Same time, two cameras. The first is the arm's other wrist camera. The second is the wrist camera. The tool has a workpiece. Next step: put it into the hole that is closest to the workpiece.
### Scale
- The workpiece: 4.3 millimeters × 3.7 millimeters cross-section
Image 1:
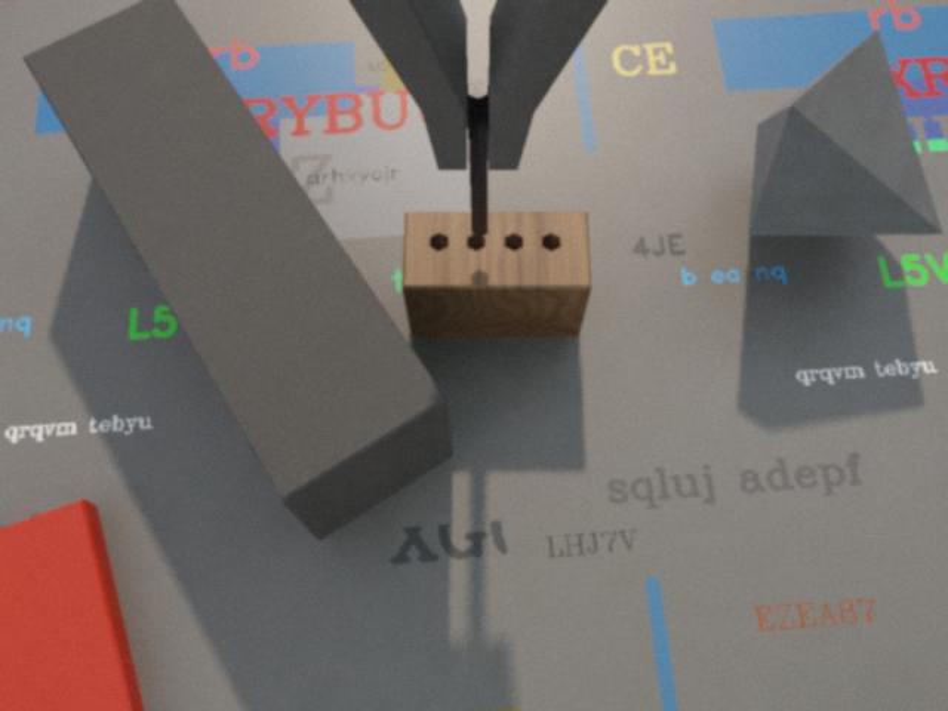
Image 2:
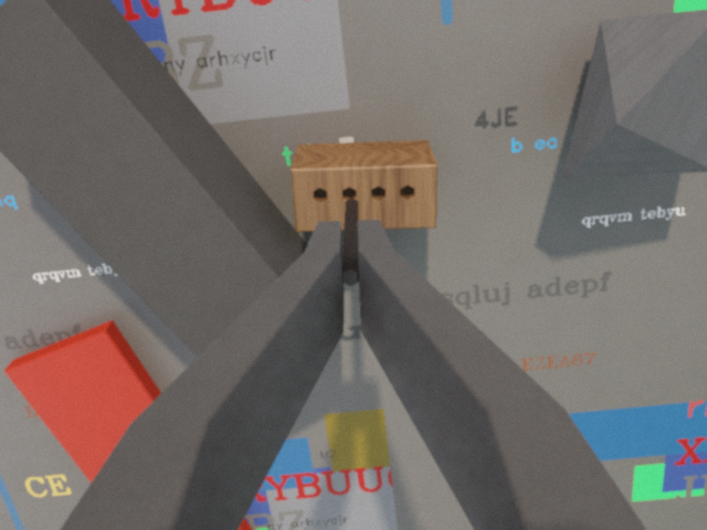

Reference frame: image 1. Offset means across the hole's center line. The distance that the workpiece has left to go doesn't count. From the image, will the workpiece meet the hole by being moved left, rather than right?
Yes
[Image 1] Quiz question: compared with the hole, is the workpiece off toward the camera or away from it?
Toward it
